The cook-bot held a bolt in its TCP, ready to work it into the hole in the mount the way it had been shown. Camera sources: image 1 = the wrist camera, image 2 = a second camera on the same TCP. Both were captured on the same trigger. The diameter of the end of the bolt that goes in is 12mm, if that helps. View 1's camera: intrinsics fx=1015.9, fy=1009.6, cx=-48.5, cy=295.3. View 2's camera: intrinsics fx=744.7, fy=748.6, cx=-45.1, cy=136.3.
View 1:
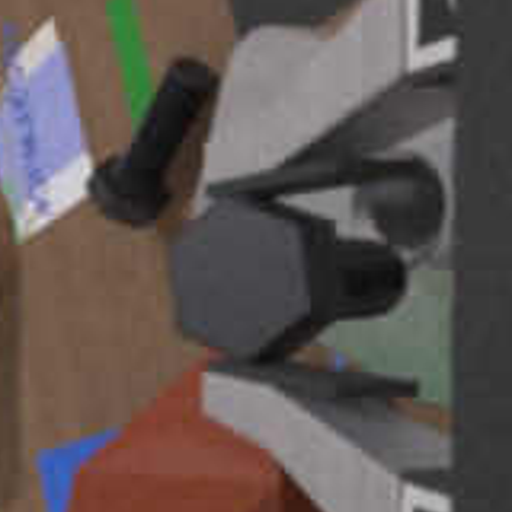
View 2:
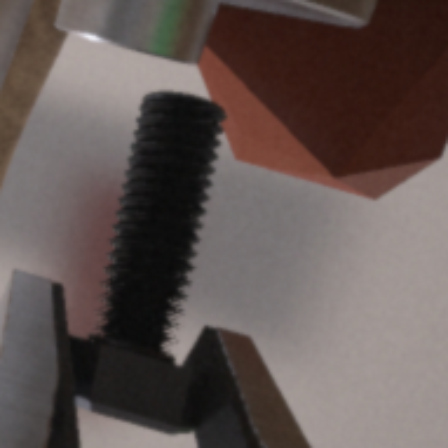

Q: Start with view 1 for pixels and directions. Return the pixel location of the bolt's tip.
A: [368, 278]
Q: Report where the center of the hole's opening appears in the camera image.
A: [396, 206]
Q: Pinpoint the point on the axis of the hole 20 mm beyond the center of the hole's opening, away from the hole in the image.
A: [294, 208]
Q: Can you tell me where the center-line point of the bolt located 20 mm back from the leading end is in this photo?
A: [313, 278]
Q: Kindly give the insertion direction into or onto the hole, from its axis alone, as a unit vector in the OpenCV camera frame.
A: [0.90, -0.05, 0.43]
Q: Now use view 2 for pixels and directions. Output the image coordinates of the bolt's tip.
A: [183, 105]
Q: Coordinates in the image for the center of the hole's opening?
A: [125, 46]
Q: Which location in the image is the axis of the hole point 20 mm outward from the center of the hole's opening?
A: [83, 183]
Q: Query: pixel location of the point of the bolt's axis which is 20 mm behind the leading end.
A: [153, 244]
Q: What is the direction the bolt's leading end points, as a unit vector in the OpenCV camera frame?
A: [0.26, -0.94, 0.20]
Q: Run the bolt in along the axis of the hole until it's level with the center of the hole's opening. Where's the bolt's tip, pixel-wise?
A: [196, 65]
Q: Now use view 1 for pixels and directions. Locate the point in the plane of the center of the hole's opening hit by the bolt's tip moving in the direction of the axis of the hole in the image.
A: [396, 276]
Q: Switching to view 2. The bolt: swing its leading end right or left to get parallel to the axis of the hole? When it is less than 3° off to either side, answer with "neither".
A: right
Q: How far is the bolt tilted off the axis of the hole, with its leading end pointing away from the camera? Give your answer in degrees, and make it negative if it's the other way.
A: +22
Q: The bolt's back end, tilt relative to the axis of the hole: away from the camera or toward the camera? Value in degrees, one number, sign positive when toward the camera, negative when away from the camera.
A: +22
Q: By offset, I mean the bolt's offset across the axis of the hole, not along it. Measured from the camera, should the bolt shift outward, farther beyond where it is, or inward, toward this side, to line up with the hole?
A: Inward
